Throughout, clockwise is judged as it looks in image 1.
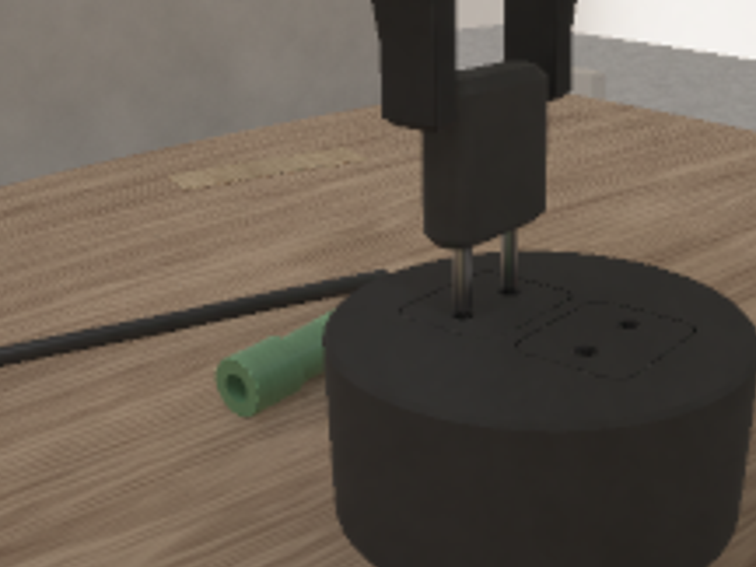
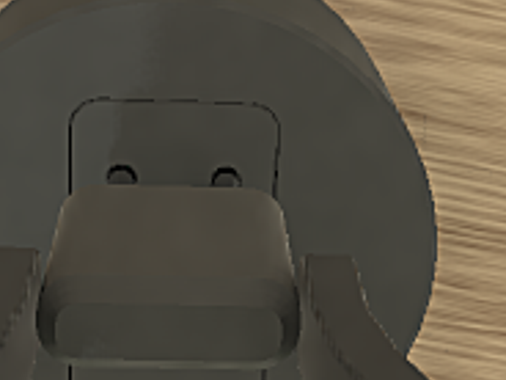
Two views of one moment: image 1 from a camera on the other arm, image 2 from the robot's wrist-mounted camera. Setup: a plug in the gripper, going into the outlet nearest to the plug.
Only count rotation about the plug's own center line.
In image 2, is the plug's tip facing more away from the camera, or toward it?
Away
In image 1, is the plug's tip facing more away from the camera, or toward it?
Away
